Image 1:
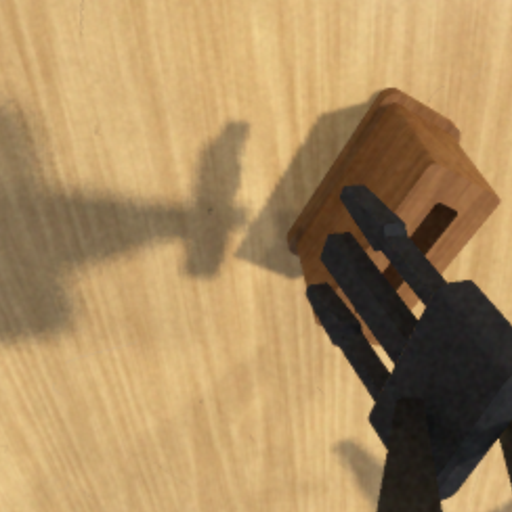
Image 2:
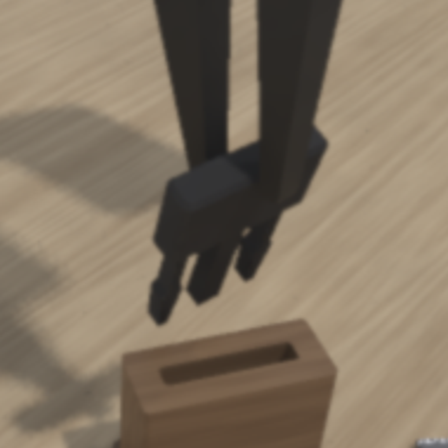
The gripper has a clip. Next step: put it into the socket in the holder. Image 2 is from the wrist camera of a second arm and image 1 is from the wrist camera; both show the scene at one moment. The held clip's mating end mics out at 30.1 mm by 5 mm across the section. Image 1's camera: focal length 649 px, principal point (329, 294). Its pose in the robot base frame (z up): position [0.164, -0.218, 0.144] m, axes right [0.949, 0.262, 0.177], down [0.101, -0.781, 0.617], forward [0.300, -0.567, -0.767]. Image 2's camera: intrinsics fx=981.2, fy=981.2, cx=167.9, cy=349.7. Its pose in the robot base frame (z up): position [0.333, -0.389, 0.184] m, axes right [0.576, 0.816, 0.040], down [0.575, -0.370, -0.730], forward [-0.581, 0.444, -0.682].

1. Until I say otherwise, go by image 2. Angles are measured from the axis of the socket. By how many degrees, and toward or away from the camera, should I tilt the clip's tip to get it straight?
18 degrees, toward the camera.
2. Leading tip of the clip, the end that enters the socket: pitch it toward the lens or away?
Toward the lens
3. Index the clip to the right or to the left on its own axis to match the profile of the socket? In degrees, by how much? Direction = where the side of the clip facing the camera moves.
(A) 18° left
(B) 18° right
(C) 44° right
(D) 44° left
A
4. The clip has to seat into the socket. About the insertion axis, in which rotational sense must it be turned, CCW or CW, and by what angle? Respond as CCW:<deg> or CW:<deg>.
CW:18
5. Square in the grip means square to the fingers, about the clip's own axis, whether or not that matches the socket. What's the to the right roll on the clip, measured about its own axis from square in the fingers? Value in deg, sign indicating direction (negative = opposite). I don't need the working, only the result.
-19
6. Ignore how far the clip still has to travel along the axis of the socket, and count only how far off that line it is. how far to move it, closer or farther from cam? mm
closer, 17 mm
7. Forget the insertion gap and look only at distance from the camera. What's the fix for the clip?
Move it toward the camera.
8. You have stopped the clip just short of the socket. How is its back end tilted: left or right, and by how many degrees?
Right, 9°
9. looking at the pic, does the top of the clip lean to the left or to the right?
right
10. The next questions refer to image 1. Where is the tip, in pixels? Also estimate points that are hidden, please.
(333, 243)
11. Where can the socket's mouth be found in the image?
(403, 264)
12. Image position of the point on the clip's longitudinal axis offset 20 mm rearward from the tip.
(386, 316)
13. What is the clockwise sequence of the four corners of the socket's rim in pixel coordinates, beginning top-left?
(437, 201), (459, 212), (373, 319), (352, 311)
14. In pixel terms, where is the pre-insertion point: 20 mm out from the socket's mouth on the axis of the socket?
(432, 326)
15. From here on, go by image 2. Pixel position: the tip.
(201, 293)
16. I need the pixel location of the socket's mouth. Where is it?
(229, 363)
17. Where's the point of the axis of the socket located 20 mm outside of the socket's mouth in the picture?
(237, 291)
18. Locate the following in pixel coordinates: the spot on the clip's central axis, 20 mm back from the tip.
(219, 244)
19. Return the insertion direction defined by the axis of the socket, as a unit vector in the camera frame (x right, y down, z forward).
[-0.04, 0.73, 0.68]
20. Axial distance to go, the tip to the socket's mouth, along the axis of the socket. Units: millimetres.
4 mm
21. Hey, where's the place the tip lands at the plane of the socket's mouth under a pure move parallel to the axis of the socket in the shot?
(200, 308)
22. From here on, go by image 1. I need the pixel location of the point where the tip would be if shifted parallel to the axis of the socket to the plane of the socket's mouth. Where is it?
(329, 231)
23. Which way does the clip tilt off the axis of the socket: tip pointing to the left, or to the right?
Left
